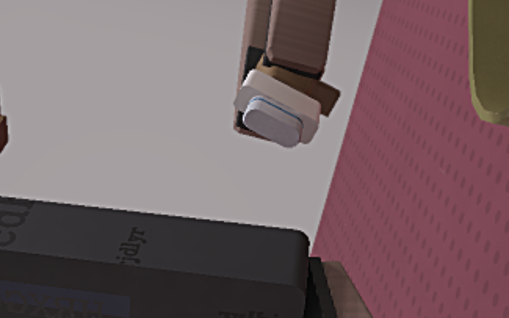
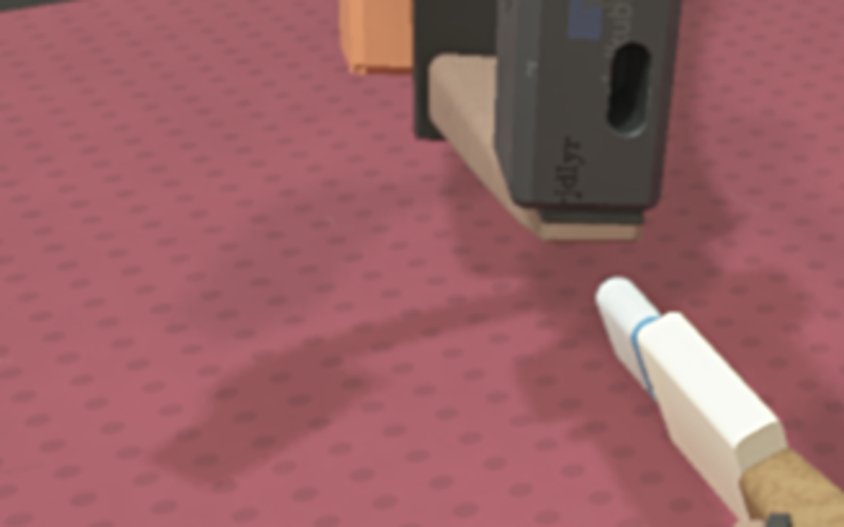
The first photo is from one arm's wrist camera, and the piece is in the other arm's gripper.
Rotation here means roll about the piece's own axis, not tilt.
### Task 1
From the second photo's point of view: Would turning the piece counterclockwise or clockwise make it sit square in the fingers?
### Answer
clockwise
